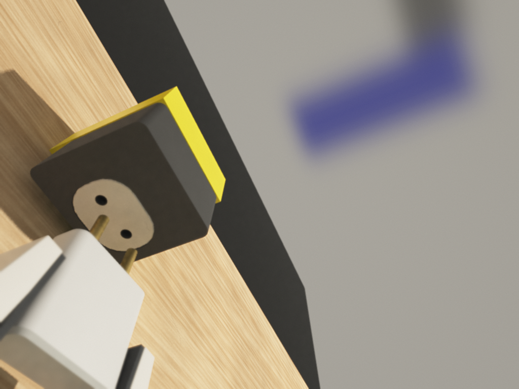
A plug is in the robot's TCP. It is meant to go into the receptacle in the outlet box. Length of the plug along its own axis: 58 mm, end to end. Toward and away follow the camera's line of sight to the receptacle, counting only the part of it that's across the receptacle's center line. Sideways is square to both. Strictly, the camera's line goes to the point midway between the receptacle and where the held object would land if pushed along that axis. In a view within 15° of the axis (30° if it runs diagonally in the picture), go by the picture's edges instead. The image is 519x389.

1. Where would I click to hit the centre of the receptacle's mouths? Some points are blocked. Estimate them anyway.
(114, 217)

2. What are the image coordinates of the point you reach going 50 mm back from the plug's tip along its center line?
(63, 348)

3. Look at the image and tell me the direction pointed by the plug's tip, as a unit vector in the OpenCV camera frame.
[-0.03, -0.55, 0.84]

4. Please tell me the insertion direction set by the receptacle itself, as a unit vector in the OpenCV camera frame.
[0.01, -0.48, 0.88]

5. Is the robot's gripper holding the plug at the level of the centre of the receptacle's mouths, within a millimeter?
No

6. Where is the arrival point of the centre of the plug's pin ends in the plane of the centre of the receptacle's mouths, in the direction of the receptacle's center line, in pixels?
(129, 218)

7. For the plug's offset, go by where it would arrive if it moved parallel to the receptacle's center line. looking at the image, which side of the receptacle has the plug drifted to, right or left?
right

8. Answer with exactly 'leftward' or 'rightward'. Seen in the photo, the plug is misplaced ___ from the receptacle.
rightward

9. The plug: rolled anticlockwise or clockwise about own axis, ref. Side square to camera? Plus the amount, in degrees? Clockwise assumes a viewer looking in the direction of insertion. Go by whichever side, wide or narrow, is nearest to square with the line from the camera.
Clockwise, 36°

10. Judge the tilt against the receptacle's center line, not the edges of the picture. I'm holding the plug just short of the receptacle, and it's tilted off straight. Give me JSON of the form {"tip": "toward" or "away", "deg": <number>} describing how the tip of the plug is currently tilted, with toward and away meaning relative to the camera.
{"tip": "toward", "deg": 3}

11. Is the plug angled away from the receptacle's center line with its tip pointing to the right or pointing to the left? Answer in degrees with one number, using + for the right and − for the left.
-5

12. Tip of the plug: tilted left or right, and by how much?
Left by 5°
